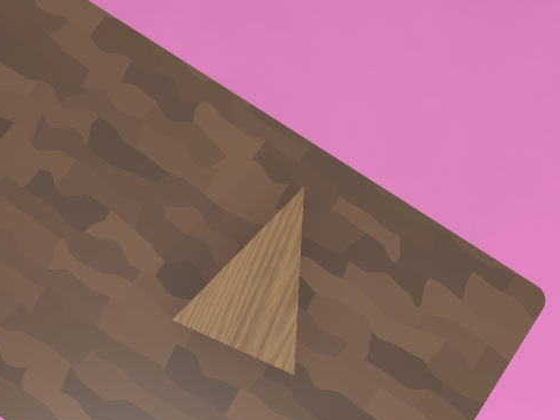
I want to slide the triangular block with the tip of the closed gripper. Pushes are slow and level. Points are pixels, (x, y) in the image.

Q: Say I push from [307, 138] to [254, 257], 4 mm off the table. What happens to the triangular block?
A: It slides, and turns clockwise by about 15° (seen from above).
